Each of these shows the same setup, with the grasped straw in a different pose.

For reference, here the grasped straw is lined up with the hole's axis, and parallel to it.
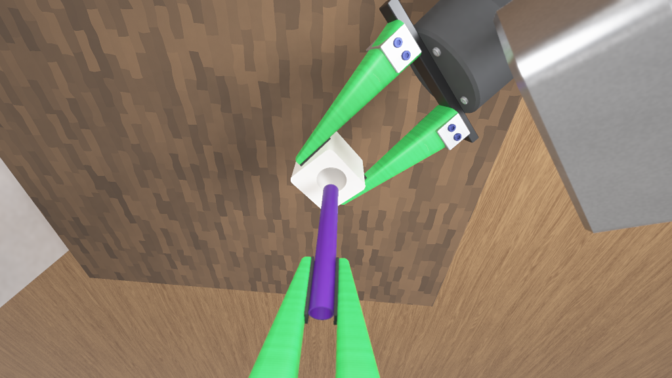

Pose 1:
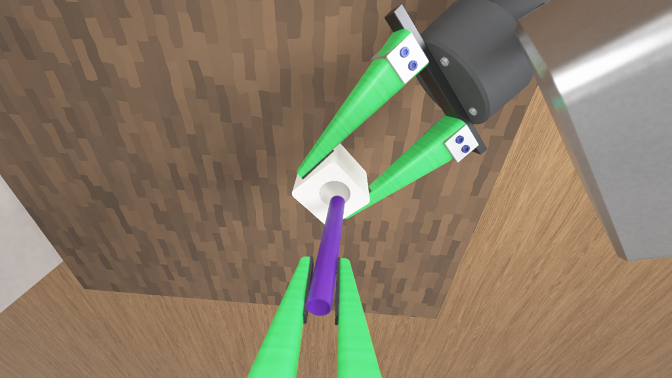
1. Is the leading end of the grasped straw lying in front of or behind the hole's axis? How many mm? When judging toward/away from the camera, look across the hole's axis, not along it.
behind, 6 mm
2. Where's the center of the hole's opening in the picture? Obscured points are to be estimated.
(334, 194)
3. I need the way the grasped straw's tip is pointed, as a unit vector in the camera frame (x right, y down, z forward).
[0.09, -0.45, 0.89]
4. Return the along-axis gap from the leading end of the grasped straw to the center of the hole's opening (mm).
1 mm
